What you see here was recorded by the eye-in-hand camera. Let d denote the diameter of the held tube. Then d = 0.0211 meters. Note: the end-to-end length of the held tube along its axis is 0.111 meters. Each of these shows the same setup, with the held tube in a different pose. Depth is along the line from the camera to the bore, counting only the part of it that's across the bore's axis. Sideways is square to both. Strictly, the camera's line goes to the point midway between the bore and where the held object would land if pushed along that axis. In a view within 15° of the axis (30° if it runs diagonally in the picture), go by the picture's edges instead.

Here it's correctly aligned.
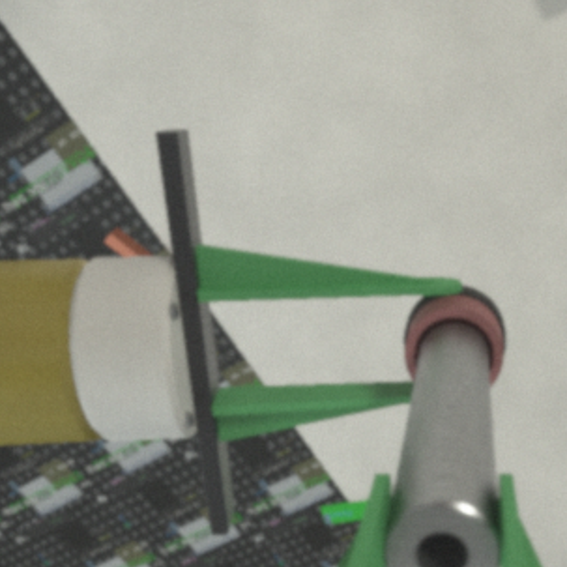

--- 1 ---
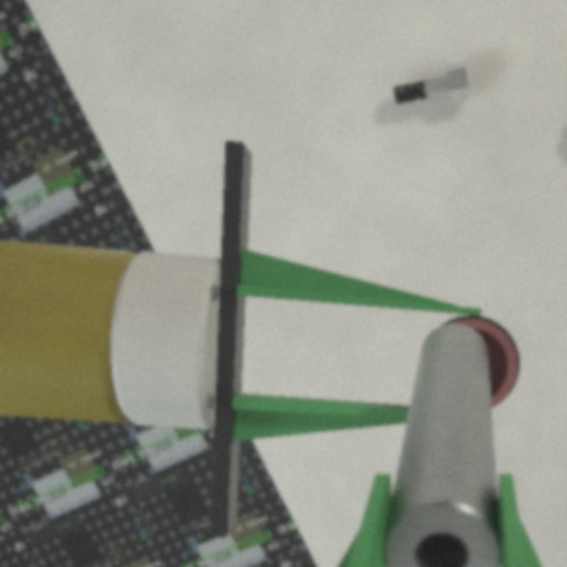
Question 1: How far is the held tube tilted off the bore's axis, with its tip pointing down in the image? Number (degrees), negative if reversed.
-16

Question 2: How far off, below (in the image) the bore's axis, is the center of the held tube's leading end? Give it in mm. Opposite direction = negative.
-4

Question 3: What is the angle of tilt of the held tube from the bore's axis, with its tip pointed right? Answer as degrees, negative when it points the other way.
-2

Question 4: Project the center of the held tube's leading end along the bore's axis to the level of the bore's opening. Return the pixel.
(455, 354)

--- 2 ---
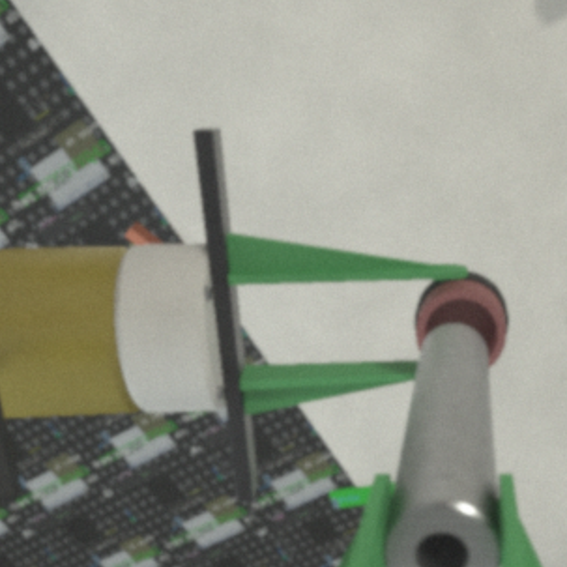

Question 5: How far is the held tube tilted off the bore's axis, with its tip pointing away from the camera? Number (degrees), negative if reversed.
0

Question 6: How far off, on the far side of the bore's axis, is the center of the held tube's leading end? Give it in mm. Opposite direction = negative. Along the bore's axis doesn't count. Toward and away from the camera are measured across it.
0

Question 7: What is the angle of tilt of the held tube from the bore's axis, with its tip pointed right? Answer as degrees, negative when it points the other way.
0

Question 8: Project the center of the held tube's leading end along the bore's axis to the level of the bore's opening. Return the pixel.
(455, 333)

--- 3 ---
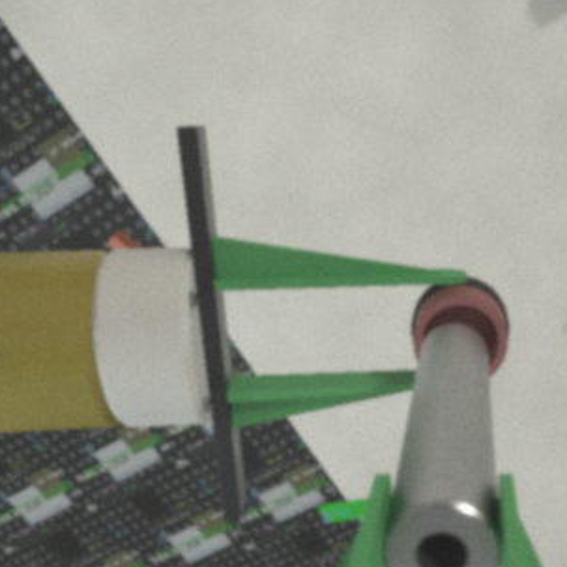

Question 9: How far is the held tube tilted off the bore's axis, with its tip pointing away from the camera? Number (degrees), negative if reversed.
-1

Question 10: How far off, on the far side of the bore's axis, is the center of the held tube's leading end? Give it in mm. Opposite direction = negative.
+1

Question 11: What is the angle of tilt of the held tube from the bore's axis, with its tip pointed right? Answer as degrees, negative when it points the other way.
+1

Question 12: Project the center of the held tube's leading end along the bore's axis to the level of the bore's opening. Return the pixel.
(454, 345)

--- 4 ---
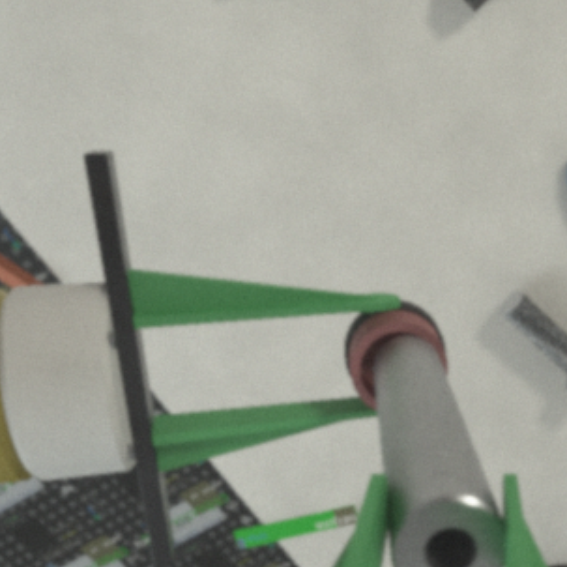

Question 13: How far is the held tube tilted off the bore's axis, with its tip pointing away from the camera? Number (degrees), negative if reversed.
+2

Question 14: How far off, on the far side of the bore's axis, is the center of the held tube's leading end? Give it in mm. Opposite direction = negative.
-1

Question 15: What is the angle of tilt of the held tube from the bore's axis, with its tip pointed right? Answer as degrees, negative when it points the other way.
+1

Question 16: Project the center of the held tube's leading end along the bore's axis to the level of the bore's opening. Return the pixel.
(406, 365)

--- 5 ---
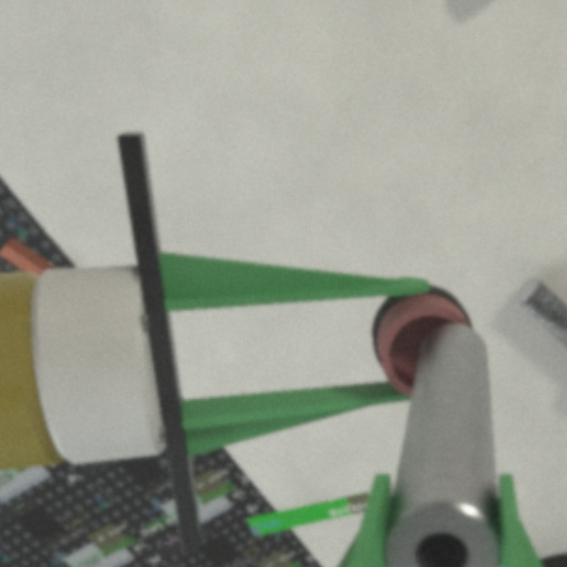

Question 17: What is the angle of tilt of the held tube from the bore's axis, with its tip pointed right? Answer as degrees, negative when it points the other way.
+9

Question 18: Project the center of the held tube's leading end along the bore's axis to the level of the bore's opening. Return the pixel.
(452, 352)

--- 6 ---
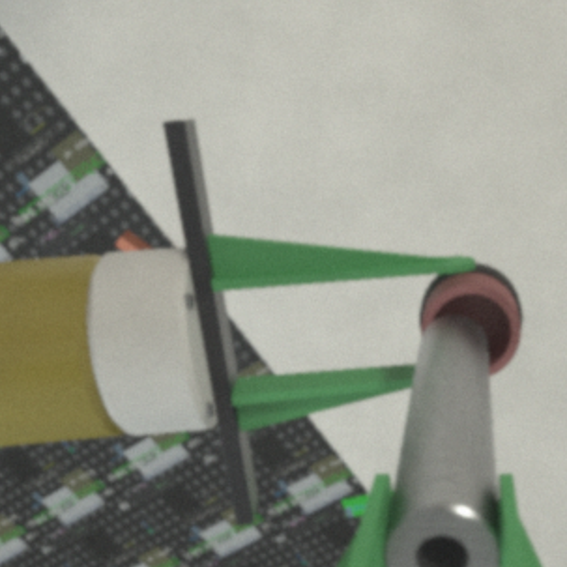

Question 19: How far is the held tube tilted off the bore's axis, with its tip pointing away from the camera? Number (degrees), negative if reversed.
-1

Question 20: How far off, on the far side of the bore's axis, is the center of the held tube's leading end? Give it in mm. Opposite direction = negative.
+4

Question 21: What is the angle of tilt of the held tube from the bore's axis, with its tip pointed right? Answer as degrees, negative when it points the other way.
0

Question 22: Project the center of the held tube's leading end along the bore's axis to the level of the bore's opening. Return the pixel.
(453, 346)

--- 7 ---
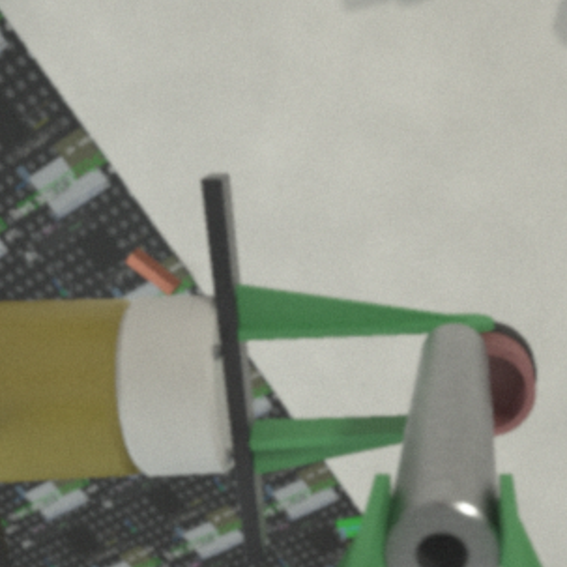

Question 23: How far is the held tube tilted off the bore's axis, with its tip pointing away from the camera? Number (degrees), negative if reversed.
0

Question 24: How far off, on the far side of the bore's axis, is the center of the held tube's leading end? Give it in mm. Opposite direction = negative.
-13

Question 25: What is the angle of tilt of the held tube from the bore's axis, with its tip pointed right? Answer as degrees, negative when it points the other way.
0

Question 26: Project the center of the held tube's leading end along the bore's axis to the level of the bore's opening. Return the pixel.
(454, 355)
